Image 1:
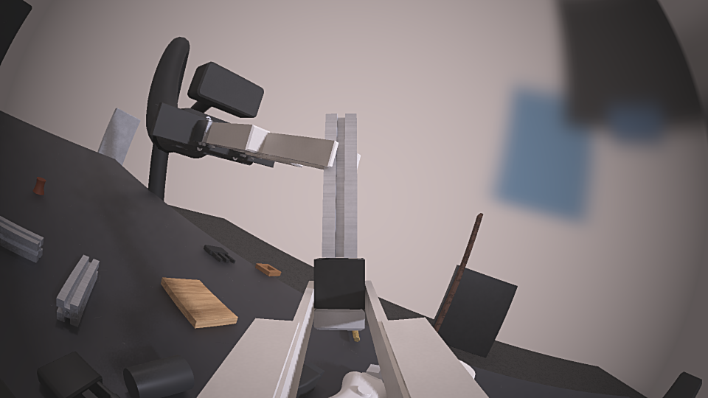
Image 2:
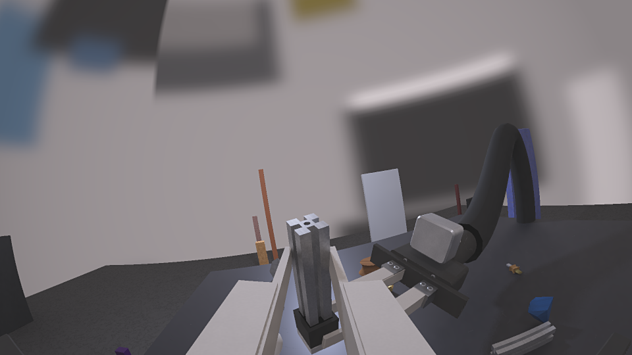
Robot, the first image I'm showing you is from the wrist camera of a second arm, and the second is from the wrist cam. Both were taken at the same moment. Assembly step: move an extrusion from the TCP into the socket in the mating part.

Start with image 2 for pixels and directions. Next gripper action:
It's lined up and straight, so guide it straight in.
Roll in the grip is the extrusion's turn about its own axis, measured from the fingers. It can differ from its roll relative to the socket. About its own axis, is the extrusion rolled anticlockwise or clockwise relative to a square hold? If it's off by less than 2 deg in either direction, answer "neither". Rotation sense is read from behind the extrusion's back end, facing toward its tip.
anticlockwise
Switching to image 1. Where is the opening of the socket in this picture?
(340, 258)
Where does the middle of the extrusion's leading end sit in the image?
(340, 257)
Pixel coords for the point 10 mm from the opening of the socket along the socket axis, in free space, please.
(340, 236)
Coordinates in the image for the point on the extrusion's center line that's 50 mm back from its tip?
(341, 152)
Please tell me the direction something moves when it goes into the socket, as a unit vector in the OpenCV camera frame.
[0.00, 0.98, -0.20]
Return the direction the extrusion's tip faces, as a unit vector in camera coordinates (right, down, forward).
[0.00, 0.98, -0.20]
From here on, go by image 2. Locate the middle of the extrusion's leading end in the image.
(315, 313)
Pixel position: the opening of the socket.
(315, 314)
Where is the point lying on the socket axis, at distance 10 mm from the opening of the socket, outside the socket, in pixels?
(314, 304)
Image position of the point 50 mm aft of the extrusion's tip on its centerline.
(309, 253)
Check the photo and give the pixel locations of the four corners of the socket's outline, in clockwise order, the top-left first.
(298, 311), (320, 301), (333, 317), (310, 328)
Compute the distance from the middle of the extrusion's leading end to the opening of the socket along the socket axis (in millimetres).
0.7 mm
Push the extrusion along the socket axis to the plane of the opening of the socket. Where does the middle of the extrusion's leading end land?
(315, 314)
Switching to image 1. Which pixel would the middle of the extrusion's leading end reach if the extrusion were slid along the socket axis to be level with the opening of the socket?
(340, 258)
